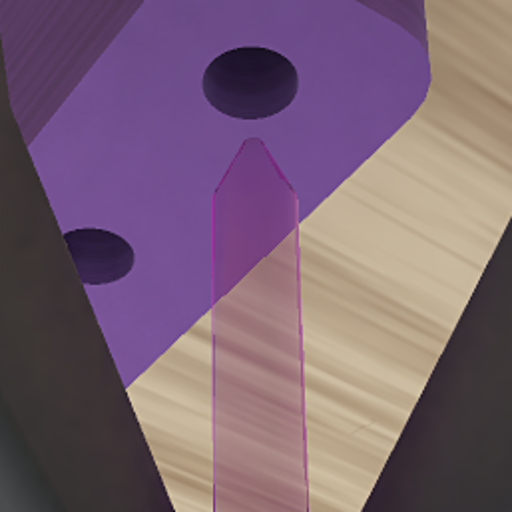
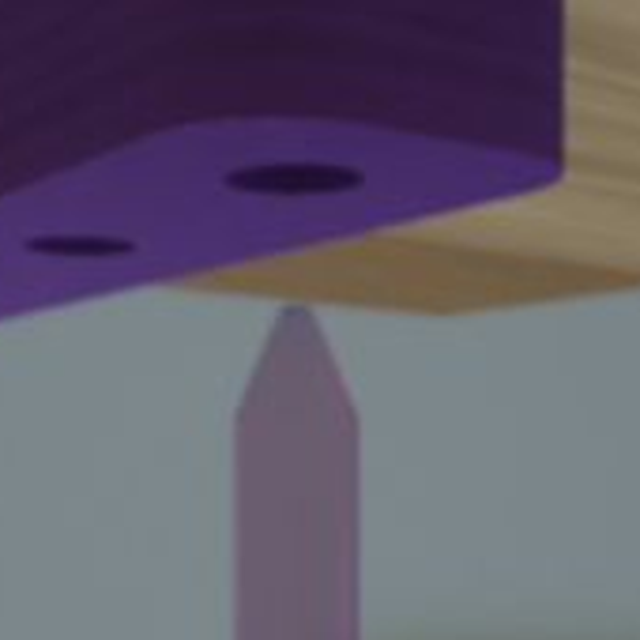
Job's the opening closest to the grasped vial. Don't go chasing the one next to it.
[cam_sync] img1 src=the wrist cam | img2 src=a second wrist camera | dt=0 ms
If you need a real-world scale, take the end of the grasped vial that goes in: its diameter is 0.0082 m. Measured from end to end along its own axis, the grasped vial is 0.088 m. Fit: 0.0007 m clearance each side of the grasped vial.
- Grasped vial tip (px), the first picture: [253, 144]
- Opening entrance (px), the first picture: [250, 83]
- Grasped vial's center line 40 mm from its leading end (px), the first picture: [260, 494]
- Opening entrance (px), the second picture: [294, 180]
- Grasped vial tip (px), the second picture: [296, 307]
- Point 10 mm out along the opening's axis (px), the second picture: [294, 328]
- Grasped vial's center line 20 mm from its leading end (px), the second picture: [296, 605]
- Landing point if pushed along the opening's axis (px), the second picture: [296, 178]
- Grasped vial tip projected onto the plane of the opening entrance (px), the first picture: [251, 79]
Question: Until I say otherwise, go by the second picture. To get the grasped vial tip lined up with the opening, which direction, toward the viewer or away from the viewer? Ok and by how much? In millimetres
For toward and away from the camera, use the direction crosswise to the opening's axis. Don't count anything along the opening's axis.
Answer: Away, 0.6 mm
